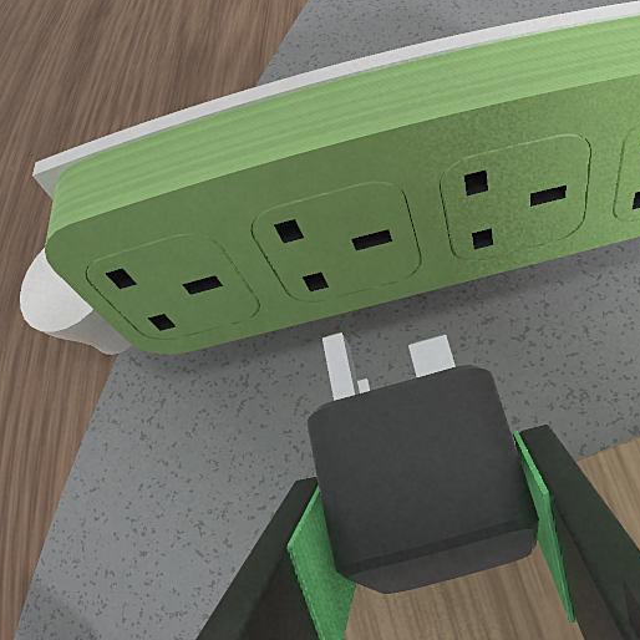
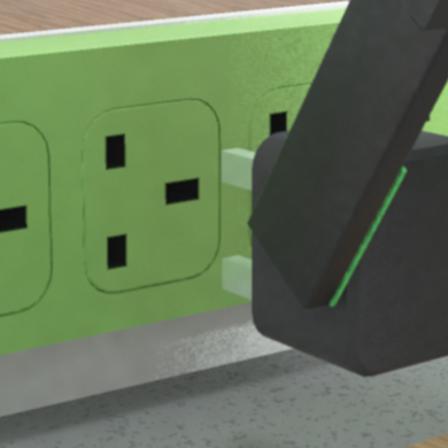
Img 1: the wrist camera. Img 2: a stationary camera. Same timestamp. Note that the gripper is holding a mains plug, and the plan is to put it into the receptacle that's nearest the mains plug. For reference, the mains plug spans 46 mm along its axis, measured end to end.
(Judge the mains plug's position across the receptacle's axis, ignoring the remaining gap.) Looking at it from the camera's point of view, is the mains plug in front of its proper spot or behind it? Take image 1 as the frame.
front

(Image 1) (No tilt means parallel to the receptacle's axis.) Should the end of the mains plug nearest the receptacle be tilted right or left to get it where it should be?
right

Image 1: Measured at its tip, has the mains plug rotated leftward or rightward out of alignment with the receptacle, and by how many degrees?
Leftward, 2°

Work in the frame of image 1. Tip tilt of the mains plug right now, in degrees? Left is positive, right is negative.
+2°

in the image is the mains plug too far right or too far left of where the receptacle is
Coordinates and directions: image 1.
too far right

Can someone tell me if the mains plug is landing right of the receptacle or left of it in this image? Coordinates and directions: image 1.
It's landing right of it.

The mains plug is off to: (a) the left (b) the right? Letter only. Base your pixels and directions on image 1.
b
